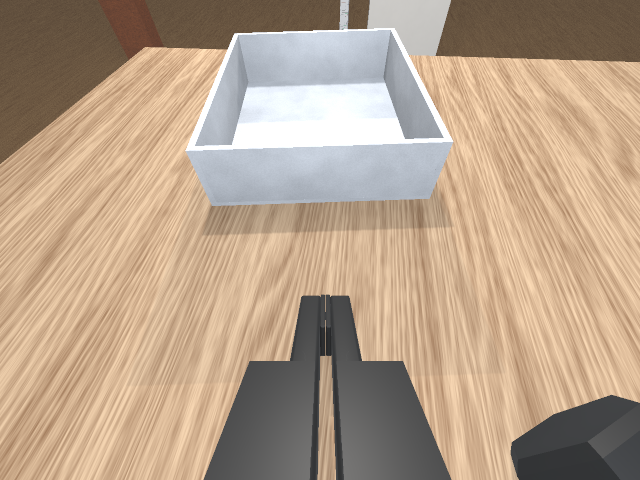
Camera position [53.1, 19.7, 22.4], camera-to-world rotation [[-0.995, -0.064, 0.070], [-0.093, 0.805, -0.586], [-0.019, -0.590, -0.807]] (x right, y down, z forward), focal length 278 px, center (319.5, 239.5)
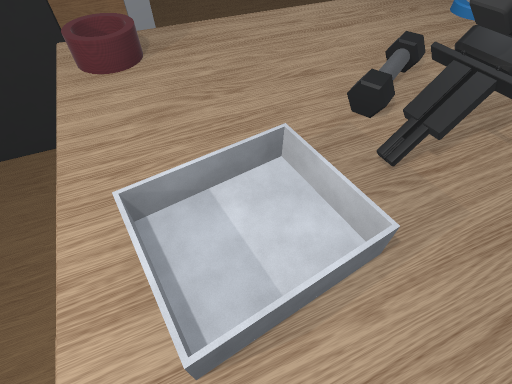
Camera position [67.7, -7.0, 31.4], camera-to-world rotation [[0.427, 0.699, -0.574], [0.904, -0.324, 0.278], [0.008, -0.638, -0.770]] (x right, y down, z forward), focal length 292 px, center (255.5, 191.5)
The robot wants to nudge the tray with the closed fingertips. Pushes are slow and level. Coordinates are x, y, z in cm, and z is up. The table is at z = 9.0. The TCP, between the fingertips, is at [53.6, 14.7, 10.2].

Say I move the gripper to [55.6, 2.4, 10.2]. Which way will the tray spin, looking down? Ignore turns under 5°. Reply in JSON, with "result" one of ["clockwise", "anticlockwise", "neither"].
{"result": "neither"}
